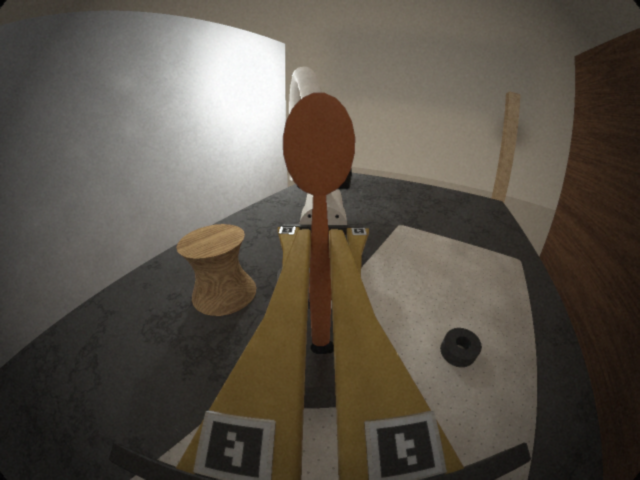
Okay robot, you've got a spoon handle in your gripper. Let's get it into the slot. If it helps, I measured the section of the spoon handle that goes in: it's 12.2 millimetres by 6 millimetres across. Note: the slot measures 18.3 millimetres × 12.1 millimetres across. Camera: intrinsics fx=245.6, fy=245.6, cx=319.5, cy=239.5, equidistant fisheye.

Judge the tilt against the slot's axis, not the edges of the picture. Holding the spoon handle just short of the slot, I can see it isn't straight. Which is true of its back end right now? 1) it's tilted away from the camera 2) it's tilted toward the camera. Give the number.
2
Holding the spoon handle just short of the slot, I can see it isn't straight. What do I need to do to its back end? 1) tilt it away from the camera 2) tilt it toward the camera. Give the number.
1
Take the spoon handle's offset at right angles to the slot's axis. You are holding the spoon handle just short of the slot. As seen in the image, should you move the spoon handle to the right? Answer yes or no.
Yes
